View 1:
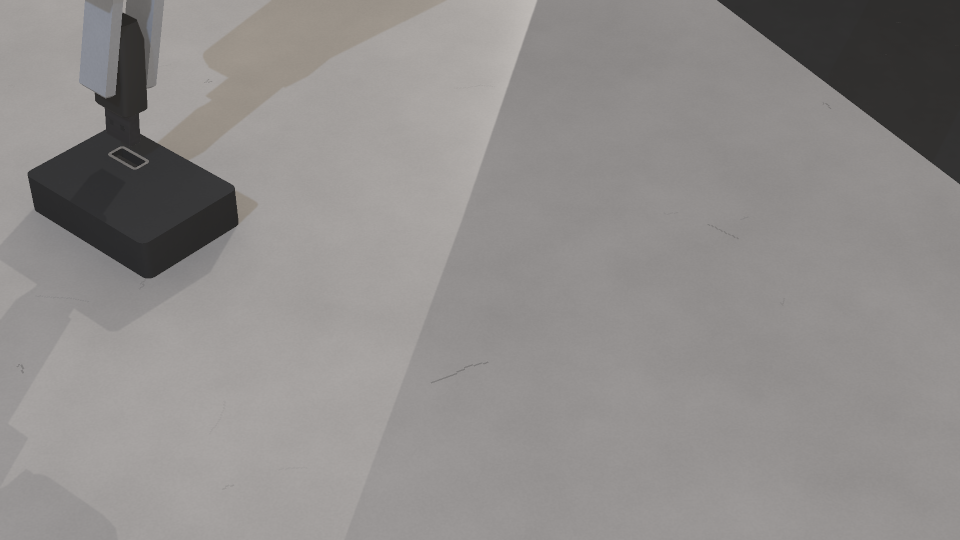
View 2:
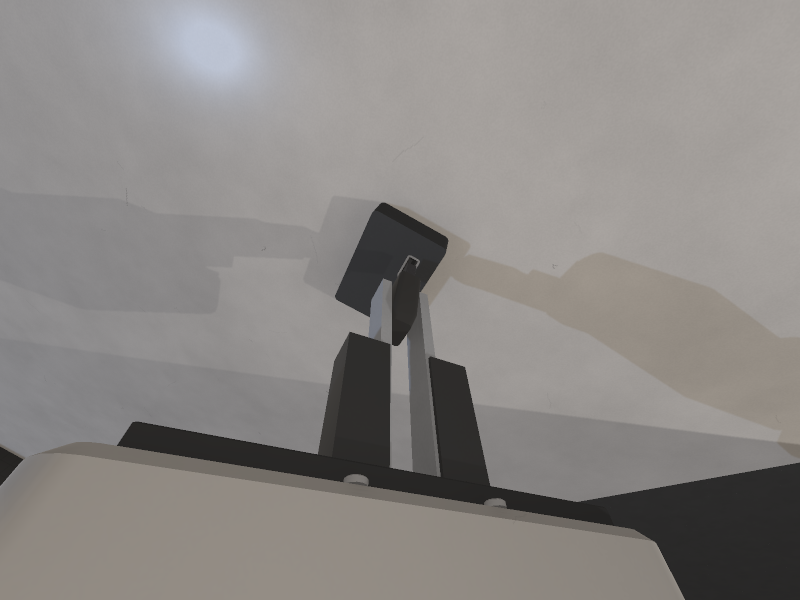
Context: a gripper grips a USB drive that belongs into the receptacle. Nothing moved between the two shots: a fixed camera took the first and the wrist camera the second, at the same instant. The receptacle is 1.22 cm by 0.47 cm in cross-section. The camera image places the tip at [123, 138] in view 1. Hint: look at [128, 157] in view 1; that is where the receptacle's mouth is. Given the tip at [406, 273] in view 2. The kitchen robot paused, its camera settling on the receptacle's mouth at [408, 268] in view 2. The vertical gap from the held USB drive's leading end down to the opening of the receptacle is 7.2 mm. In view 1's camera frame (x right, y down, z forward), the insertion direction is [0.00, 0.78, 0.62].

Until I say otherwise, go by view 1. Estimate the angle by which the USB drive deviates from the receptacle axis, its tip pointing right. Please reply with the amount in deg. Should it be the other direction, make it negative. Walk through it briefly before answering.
Tip at [123, 138]
20 mm back along its center line: [120, 83]
If it were straight, that would be at [114, 85]
The difference has a component of 5.5 px right
At about 3.21 px/mm, that's 5.5 / 3.21 = 1.7 mm
Its tail end leans asin(1.7 / 20) = 5° that way, so its tip points left
Answer: -5
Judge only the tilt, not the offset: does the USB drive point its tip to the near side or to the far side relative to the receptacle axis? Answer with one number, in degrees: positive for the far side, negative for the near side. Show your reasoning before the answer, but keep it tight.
Tip at [123, 138]
20 mm back along its center line: [120, 83]
If it were straight, that would be at [114, 85]
The difference has a component of 2.0 px to the far side
At about 1.66 px/mm, that's 2.0 / 1.66 = 1.2 mm
Its tail end leans asin(1.2 / 20) = 3° that way, so its tip points to the near side
Answer: -3
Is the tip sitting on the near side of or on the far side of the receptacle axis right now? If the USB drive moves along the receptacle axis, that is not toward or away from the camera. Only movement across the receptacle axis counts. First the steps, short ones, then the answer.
View 1: tip at [123, 138], receptacle at [128, 157]
View 2: tip at [406, 273], receptacle at [408, 268]
Let g be the gap along the axis, d the offset away from view 1's camera, and s the offset to the right in view 1
s ≈ -0.6 mm
In view 1 it looks 6.6 mm out along the axis: 0.83 g + 0.56 d = 6.6
In view 2 it looks 2.5 mm out along the axis: 0.49 g - 0.65 d + 0.59 s = 2.5
Solving: g = 7.2 mm, d = 1.1 mm
Answer: far side
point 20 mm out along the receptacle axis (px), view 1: [120, 106]
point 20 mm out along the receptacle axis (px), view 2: [400, 288]
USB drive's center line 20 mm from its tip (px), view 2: [402, 297]
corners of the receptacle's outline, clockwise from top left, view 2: [409, 256], [418, 261], [407, 279], [398, 275]
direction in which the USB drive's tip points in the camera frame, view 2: [0.11, -0.58, 0.81]
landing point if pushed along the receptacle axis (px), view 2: [409, 266]
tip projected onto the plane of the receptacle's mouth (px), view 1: [126, 156]
